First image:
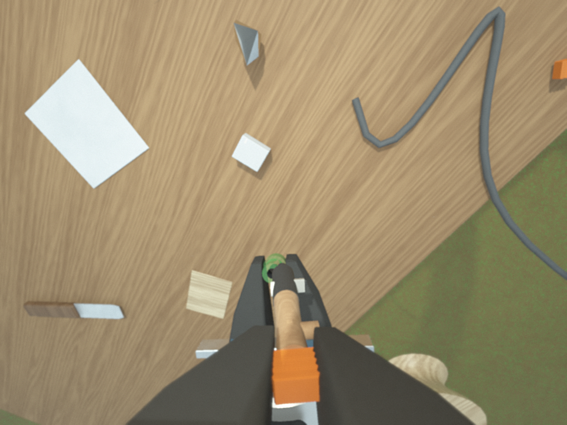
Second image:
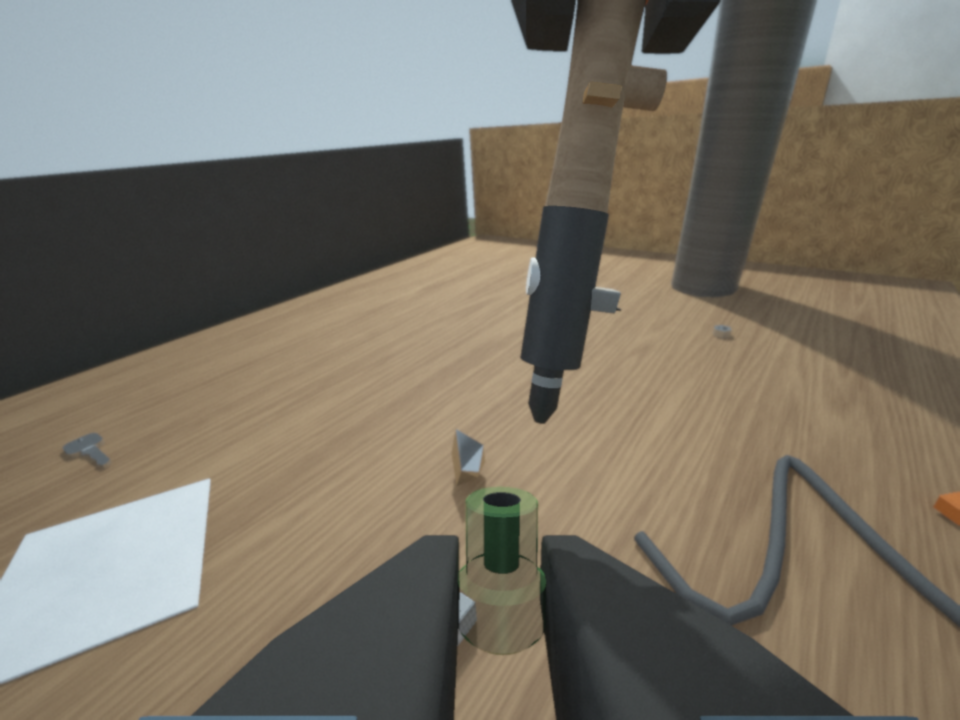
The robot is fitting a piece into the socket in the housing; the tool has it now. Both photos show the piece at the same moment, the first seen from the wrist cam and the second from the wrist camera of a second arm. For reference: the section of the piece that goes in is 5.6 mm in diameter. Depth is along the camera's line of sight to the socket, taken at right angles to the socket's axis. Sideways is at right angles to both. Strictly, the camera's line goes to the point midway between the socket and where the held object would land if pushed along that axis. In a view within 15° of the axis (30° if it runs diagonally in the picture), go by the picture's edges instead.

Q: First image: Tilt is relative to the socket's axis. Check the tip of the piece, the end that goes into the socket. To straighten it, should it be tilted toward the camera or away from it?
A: Away from it
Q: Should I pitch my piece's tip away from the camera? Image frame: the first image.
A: Yes.
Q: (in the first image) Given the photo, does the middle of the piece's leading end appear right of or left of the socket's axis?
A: right
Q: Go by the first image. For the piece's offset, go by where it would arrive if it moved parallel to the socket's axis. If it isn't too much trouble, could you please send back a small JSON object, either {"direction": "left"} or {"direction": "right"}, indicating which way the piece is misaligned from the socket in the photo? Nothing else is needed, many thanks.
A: {"direction": "right"}
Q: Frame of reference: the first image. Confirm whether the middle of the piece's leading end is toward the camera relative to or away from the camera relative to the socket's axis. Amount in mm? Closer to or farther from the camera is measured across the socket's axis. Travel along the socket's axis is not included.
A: toward, 10.4 mm
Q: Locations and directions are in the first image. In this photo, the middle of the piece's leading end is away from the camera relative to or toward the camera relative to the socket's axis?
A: toward
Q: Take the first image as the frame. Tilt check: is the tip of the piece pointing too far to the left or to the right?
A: left
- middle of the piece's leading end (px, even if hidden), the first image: [281, 265]
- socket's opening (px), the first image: [272, 273]
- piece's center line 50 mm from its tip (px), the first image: [288, 318]
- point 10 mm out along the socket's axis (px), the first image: [269, 278]
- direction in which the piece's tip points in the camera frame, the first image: [-0.05, -0.20, 0.98]
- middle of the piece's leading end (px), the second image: [539, 421]
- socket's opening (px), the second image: [501, 499]
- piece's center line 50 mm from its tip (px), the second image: [588, 135]
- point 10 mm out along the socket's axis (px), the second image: [502, 443]
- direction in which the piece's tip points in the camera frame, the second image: [-0.12, 0.96, 0.24]
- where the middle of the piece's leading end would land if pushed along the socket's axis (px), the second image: [539, 482]
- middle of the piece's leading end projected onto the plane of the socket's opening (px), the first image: [283, 260]
